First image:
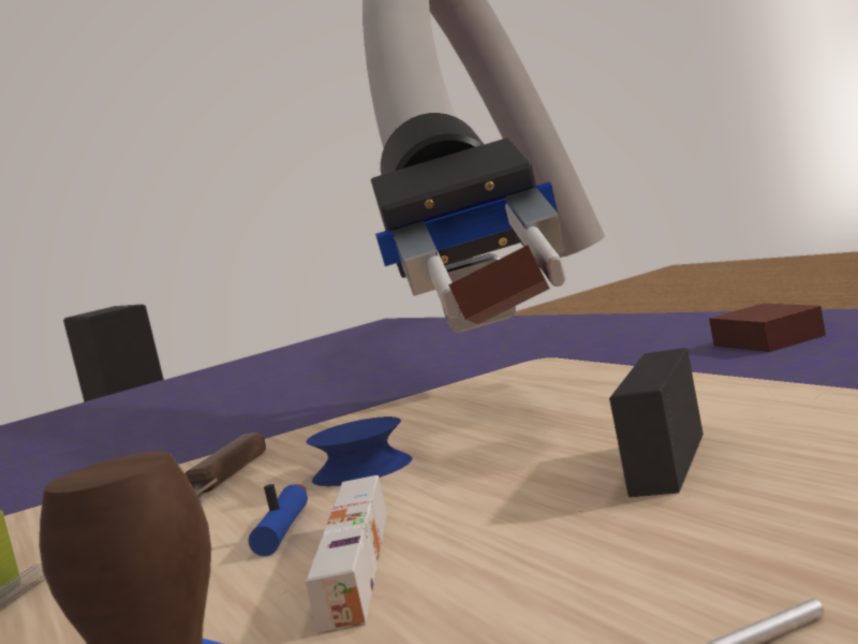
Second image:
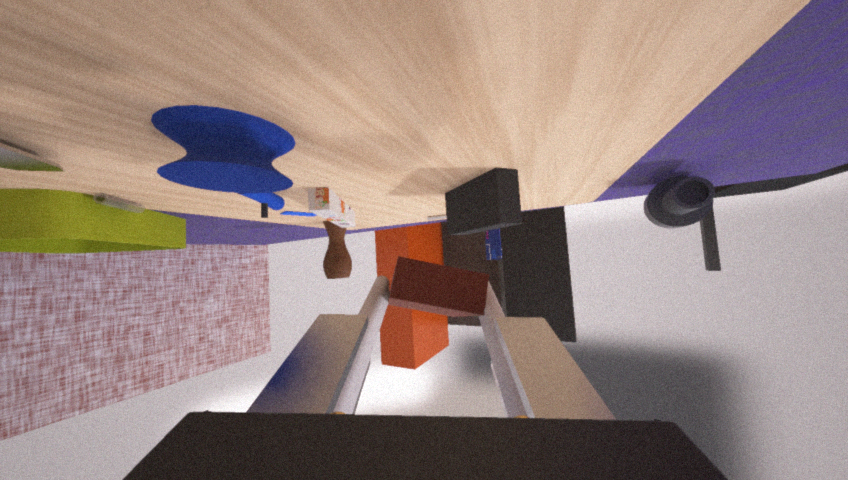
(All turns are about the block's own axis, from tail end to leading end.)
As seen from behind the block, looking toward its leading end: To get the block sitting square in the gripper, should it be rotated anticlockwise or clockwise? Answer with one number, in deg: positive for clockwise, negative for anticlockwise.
-8.8
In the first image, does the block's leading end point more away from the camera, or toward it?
toward
